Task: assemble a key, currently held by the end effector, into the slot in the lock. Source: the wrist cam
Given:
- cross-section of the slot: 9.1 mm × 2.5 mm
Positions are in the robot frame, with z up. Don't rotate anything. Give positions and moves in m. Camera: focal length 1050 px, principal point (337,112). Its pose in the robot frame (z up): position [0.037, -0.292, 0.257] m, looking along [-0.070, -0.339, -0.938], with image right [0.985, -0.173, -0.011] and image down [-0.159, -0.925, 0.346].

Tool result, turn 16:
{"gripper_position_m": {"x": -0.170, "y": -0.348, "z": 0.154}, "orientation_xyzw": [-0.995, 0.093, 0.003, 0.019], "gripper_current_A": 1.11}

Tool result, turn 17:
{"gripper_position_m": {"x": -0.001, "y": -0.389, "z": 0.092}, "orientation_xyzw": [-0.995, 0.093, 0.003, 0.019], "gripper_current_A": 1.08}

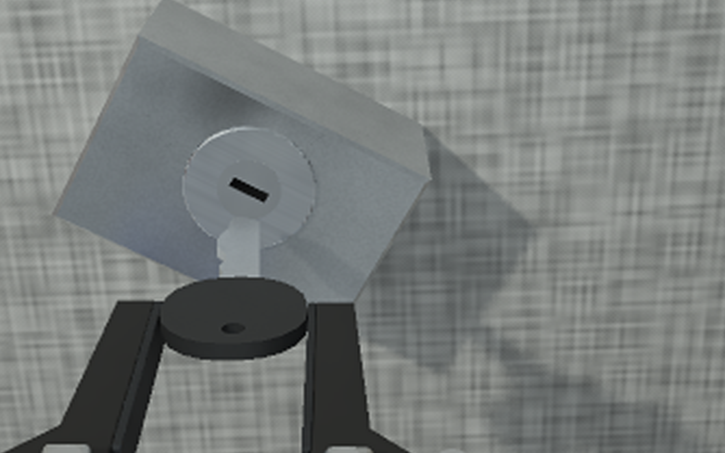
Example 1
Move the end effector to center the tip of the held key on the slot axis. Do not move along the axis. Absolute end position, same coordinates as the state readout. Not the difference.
{"x": 0.001, "y": -0.387, "z": 0.092}

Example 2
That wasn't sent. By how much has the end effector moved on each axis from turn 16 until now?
{"x": 0.169, "y": -0.041, "z": -0.062}

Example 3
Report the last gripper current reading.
1.08 A
